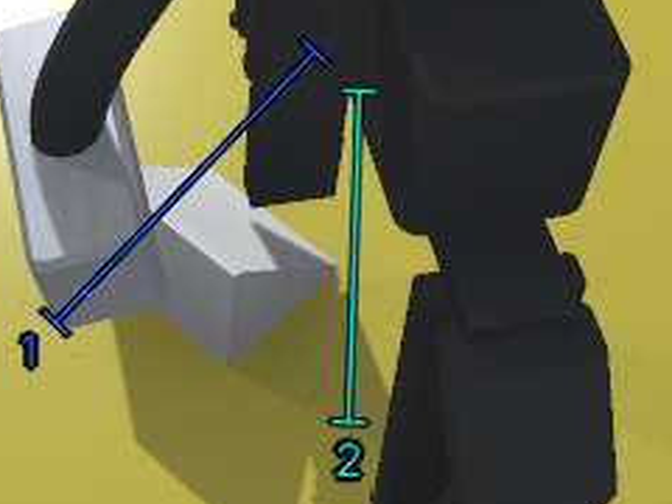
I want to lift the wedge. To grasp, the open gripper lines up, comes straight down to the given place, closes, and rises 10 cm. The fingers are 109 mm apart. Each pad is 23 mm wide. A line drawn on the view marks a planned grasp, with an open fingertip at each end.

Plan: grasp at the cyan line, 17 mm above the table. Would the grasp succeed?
No.
